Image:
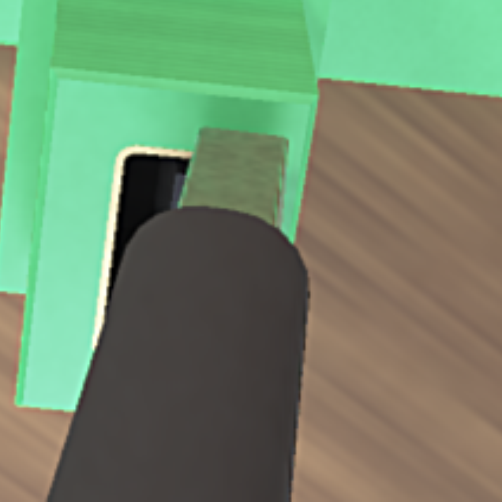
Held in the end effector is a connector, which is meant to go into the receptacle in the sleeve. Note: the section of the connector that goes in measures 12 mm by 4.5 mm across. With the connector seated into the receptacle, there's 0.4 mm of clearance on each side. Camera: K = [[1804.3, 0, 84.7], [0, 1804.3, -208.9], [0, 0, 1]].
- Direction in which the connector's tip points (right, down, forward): [0.18, -0.26, 0.95]
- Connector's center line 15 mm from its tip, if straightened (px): (252, 442)
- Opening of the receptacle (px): (161, 260)
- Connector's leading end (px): (236, 237)

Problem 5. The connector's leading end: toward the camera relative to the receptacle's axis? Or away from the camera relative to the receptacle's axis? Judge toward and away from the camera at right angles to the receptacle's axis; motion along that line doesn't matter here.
Toward

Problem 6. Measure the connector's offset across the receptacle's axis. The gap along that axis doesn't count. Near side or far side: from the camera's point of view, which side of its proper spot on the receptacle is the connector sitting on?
Near side

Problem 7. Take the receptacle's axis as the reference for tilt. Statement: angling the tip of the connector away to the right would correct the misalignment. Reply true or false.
false

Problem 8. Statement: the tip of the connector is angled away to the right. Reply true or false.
true
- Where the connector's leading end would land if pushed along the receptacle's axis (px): (234, 213)

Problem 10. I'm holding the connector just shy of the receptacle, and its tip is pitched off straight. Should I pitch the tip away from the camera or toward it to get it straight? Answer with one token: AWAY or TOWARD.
TOWARD
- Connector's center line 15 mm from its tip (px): (201, 411)

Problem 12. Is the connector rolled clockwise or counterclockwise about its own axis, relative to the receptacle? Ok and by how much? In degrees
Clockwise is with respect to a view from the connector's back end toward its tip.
Counterclockwise, 4°

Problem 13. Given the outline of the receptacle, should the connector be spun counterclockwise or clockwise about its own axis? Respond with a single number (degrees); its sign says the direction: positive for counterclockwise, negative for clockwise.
-4
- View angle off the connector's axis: 29°
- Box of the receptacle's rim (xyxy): [98, 150, 226, 365]
